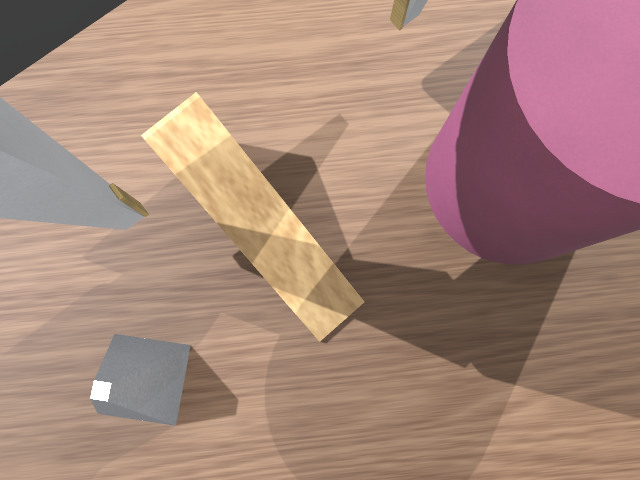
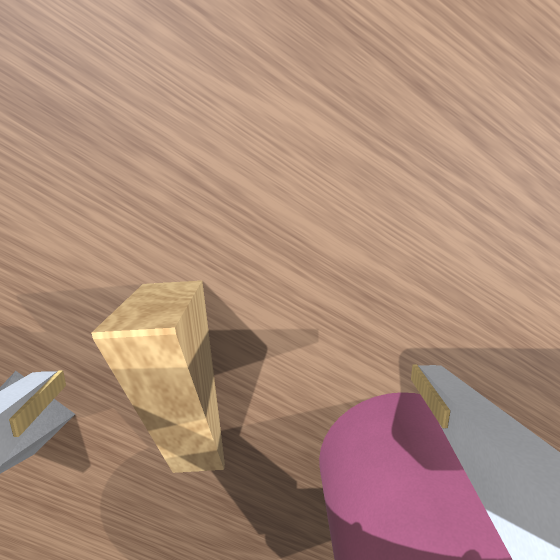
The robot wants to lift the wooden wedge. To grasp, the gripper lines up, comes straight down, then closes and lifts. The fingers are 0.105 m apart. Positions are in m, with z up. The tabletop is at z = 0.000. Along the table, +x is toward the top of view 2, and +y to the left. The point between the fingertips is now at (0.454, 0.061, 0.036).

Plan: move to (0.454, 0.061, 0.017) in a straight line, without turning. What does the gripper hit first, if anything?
Nothing
